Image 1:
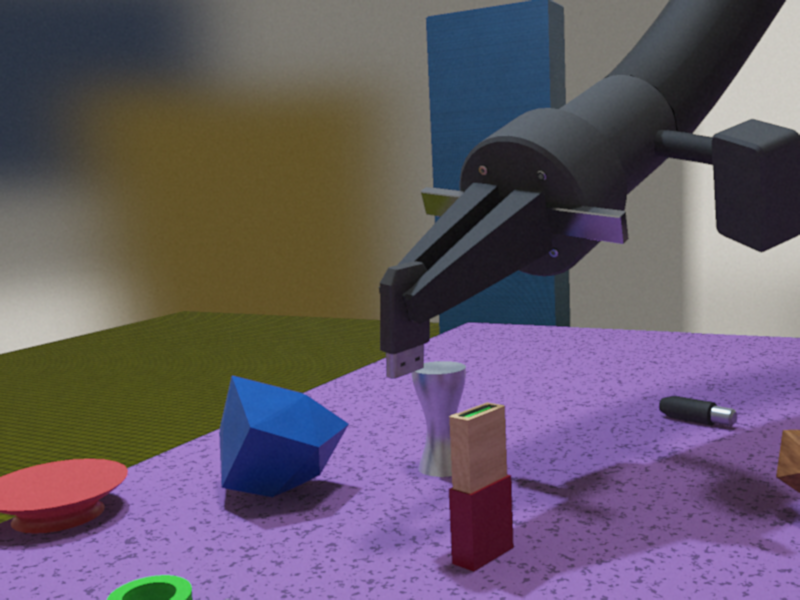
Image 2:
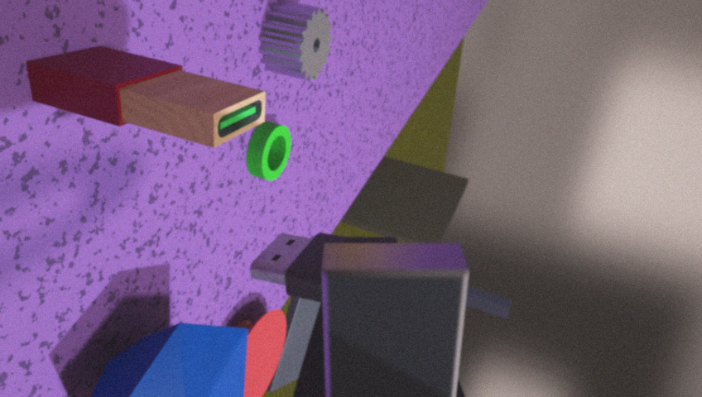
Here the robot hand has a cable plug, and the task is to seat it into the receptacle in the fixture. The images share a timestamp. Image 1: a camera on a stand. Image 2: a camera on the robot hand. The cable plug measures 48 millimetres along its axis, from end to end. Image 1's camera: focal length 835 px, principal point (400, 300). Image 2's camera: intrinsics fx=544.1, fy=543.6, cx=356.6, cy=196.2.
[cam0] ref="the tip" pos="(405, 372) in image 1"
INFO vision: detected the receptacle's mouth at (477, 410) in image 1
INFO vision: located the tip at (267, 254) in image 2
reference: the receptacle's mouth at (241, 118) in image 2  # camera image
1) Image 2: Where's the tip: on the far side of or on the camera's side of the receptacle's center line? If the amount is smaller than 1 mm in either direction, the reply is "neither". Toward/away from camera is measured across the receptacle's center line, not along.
far side
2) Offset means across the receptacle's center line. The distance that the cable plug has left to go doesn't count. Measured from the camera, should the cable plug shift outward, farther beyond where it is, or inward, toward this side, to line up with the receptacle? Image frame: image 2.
Inward
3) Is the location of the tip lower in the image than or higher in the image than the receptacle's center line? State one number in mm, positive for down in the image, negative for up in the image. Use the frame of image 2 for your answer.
35.6
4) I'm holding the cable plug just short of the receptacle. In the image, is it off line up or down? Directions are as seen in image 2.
down
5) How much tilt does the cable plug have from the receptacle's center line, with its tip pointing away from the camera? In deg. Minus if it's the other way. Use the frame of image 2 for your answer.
1
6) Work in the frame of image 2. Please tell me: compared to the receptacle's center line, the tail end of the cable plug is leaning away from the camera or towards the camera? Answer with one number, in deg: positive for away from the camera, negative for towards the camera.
-1
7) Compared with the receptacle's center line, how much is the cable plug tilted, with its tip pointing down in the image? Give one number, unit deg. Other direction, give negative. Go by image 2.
7
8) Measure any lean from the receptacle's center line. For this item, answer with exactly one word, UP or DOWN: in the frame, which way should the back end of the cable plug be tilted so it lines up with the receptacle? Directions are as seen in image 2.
DOWN
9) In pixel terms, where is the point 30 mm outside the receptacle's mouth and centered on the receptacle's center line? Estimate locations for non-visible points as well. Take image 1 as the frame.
(475, 338)
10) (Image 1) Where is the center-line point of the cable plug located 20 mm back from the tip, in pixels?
(405, 328)
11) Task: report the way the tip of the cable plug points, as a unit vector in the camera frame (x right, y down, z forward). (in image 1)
[0.00, 0.96, 0.26]
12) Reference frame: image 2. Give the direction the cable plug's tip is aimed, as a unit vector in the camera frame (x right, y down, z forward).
[-0.94, -0.14, 0.30]
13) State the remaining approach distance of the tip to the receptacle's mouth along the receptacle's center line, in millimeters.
10.8 mm
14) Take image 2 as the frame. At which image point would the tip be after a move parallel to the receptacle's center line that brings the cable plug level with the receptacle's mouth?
(237, 244)
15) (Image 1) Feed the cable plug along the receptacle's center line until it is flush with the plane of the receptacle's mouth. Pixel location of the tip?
(406, 395)
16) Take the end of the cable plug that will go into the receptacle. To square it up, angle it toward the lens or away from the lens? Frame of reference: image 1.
Toward the lens
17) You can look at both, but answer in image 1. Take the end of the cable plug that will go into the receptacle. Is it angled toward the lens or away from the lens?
Away from the lens
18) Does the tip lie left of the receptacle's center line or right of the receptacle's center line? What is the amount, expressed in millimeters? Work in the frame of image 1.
30.0 mm left
